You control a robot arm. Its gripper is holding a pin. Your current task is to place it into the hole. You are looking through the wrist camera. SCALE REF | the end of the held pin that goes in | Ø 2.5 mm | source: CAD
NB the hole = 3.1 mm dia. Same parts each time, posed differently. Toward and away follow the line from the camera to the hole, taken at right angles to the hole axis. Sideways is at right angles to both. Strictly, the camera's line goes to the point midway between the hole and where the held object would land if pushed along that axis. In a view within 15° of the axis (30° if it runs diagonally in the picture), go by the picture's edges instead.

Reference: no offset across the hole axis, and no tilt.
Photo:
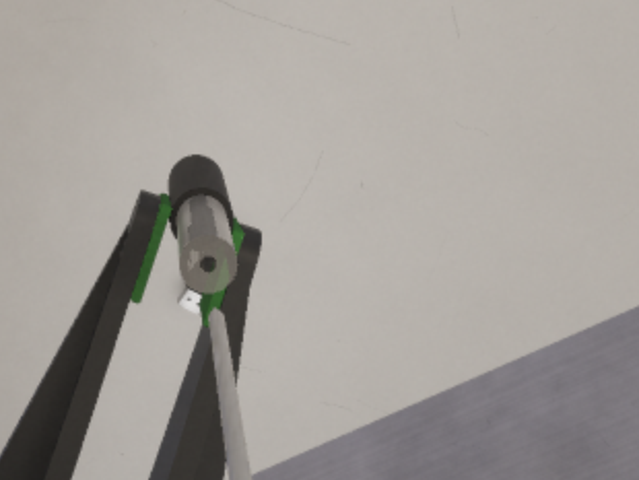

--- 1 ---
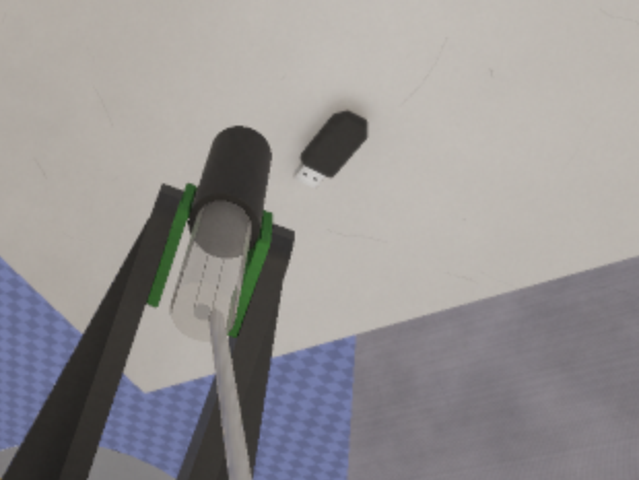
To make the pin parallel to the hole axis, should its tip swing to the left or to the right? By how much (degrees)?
Right, 8 degrees

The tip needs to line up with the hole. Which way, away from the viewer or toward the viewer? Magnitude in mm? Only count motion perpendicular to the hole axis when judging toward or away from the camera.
Away, 2 mm

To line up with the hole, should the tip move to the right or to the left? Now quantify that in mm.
Left, 2 mm

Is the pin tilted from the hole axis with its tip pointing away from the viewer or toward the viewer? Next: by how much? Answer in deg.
Away, 15 degrees
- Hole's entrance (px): (202,312)

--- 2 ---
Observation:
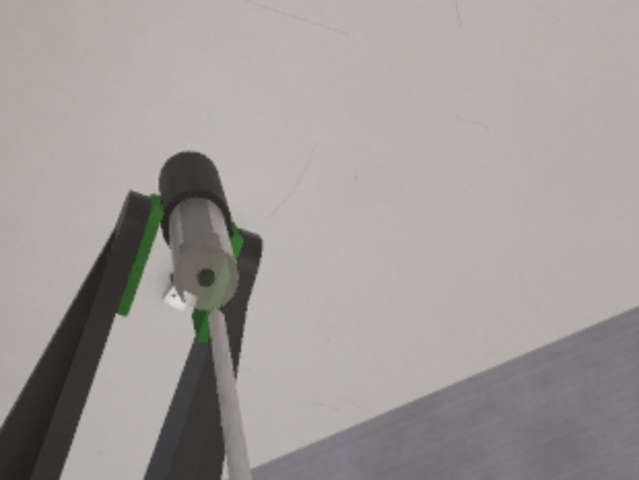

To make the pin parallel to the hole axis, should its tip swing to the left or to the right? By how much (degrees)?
Left, 1 degree

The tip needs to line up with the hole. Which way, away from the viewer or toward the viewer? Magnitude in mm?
Toward, 4 mm

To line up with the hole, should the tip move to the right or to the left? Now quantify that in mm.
Left, 1 mm

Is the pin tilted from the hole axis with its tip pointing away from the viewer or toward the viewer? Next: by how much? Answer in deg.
Away, 1 degree
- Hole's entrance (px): (205,277)

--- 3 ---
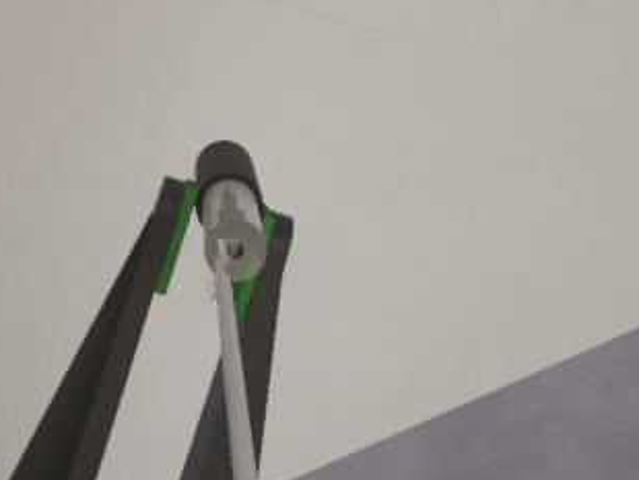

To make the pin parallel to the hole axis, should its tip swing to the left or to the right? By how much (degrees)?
Right, 1 degree

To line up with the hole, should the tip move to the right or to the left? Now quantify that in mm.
Right, 3 mm

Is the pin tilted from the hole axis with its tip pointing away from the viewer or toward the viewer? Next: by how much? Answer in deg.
Toward, 6 degrees
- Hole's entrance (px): (235,250)

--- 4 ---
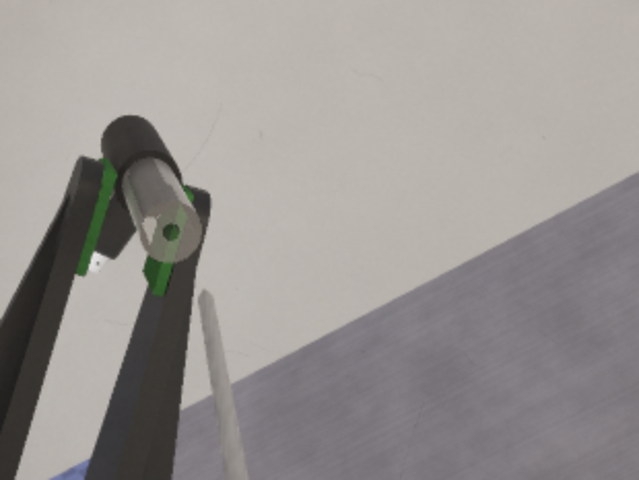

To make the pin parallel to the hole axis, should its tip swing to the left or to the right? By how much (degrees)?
Left, 7 degrees

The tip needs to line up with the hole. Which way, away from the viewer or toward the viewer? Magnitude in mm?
Toward, 7 mm

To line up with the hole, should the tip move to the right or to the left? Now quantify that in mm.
Left, 1 mm
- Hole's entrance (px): (171,232)
